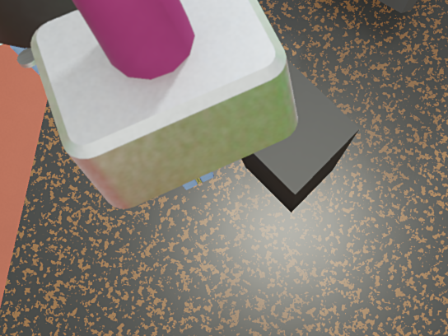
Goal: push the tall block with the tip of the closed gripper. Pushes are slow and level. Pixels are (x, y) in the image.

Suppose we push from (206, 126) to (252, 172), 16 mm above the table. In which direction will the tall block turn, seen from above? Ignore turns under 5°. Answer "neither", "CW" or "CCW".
CCW
